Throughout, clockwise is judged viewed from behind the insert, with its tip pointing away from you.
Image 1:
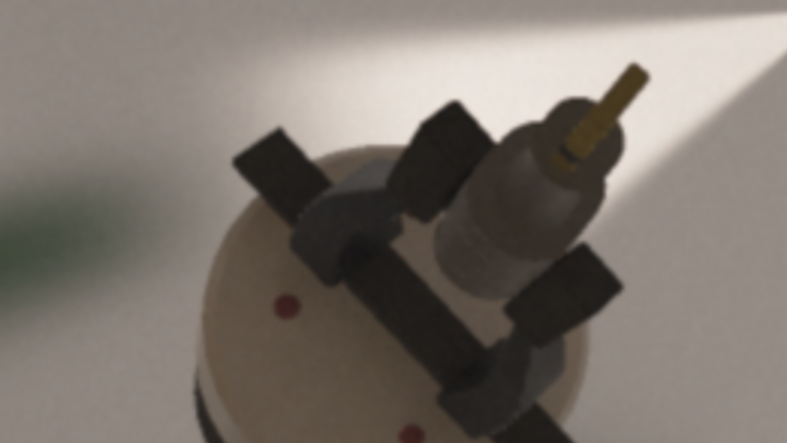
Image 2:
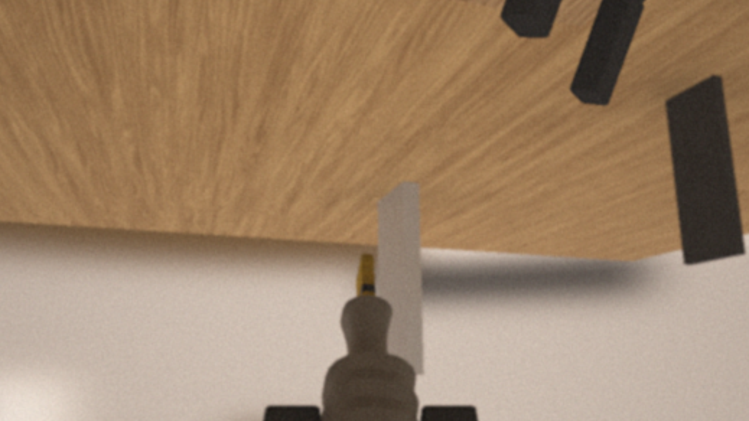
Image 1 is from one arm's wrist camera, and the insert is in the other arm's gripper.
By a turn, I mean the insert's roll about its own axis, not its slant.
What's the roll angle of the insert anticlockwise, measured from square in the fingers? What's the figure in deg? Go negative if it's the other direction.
-10
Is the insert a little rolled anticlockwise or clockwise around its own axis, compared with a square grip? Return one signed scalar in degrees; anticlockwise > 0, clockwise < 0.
-10
